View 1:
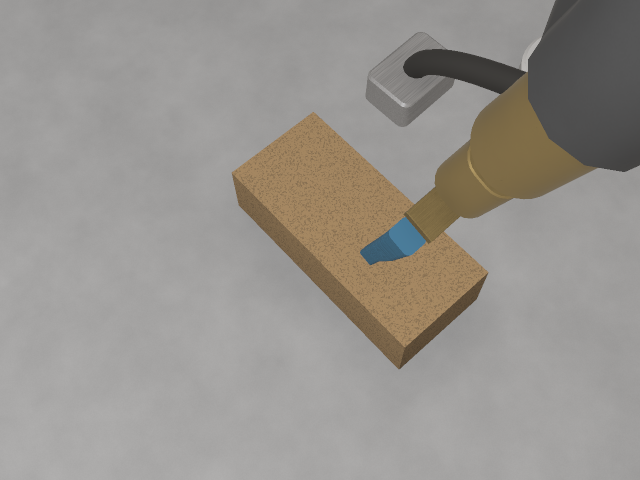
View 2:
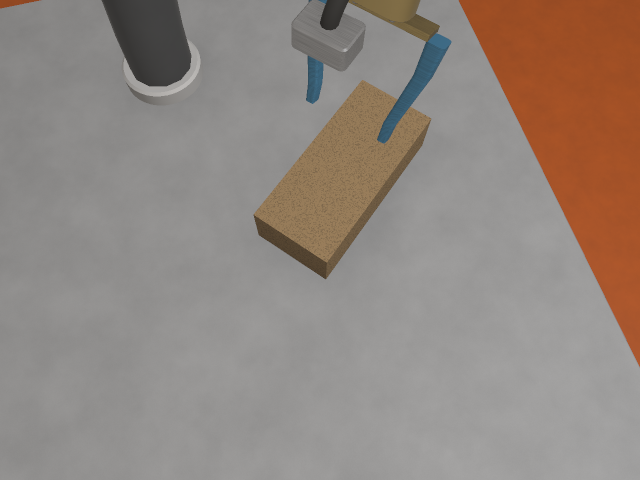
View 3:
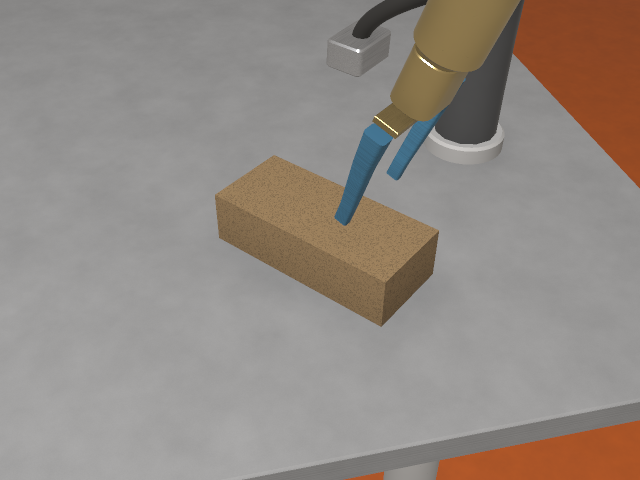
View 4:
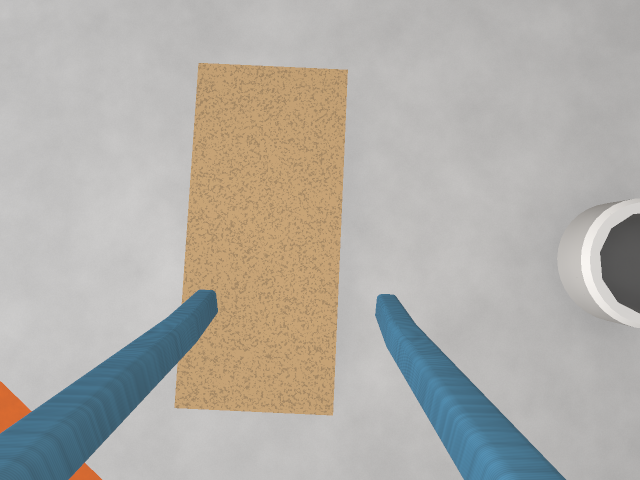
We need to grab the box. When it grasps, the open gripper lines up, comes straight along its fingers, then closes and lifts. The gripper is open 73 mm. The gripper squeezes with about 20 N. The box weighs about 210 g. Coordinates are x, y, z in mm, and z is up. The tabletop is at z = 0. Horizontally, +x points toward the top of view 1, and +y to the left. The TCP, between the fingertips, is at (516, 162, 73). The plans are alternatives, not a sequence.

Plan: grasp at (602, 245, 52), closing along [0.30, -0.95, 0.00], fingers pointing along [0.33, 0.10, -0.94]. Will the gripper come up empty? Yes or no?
Yes

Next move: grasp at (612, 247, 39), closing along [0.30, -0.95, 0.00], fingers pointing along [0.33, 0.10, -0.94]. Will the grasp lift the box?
No.

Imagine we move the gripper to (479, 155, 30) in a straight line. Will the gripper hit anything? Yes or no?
Yes
